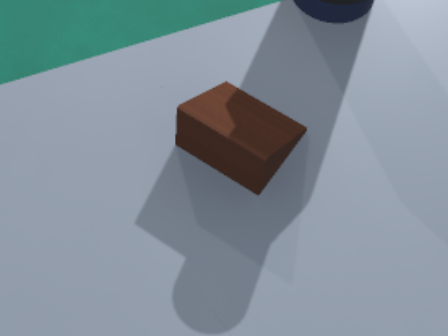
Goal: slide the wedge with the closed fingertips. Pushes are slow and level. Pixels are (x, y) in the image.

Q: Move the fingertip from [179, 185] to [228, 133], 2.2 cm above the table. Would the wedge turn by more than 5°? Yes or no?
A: No
